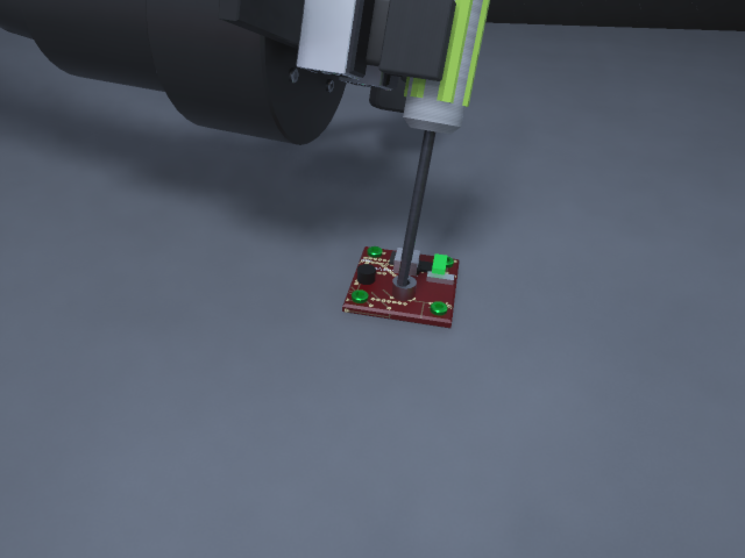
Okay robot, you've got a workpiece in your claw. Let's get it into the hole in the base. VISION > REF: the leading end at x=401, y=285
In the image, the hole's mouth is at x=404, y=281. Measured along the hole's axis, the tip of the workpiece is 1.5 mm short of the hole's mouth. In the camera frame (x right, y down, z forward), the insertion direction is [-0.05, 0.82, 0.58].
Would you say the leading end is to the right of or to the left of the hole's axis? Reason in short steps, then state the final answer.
Leading end at x=401, y=285, hole at x=404, y=281
Gap along the axis ≈ 1.5 mm
Pushed straight in, it lands at x=401, y=288
Its miss has a component of 2.7 px left
Scale that way ≈ 2.65 px/mm
Offset = 2.7 / 2.65 = 1.0 mm
=> left
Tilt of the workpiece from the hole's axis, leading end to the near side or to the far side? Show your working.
If it were straight, the workpiece would be seen about 54° from end-on
It's seen about 75° from end-on
Its tail end leans 75 - 54 = 21° to the far side, so its leading end points to the near side
=> near side
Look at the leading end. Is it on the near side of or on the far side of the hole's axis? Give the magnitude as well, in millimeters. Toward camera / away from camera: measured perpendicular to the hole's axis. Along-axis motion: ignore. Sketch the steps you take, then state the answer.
Leading end at x=401, y=285, hole at x=404, y=281
Gap along the axis ≈ 1.5 mm
Pushed straight in, it lands at x=401, y=288
Its miss has a component of 7.2 px to the near side
Scale that way ≈ 1.54 px/mm
Offset = 7.2 / 1.54 = 4.7 mm
=> 4.7 mm to the near side
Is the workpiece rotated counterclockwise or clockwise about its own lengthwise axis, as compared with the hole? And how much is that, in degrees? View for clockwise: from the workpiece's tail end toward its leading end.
Hard to tell from this view: probably between 24° clockwise and 20° counterclockwise. A closer look or another angle would help.
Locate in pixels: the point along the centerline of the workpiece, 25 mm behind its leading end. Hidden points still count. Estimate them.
x=413, y=219
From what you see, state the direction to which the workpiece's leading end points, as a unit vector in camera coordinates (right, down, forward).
[-0.16, 0.95, 0.25]
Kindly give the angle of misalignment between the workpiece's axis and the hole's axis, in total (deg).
21
